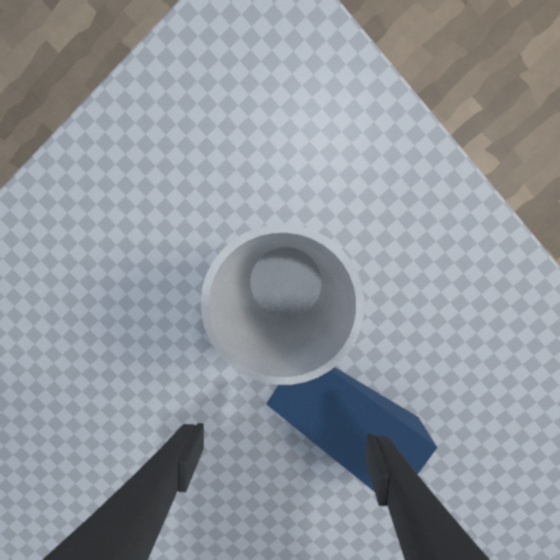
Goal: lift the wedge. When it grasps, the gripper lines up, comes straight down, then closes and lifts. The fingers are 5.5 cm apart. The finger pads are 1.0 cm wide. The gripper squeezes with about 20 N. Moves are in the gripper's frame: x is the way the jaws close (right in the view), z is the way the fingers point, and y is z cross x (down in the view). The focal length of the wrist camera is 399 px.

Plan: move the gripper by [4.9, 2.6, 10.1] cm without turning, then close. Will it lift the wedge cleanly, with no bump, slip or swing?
No.
